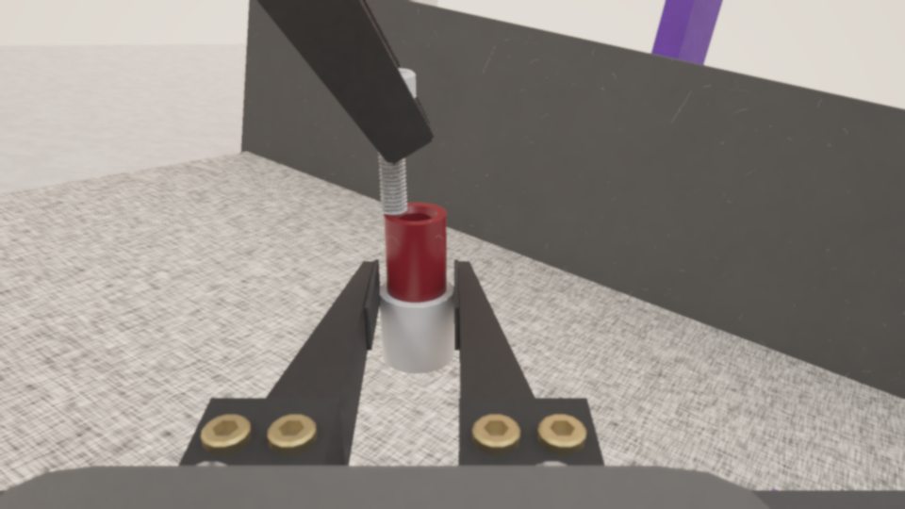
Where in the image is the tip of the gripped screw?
(394, 210)
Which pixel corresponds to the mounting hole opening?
(415, 213)
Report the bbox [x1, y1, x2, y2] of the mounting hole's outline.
[398, 207, 431, 219]
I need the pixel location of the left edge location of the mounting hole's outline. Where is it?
(398, 213)
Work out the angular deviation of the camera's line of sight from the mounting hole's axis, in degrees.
69
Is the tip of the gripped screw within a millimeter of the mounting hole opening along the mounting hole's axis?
Yes
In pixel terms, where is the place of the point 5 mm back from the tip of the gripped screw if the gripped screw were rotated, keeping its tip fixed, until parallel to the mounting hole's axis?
(393, 185)
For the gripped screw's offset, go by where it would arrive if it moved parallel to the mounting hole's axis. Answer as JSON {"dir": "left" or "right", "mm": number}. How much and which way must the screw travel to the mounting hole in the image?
{"dir": "right", "mm": 3.9}
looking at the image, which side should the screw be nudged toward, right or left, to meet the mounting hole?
right
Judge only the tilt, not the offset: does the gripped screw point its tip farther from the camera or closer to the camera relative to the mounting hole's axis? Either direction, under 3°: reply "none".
none
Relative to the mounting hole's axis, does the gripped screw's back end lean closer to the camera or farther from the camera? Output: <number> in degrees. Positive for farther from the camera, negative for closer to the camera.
0
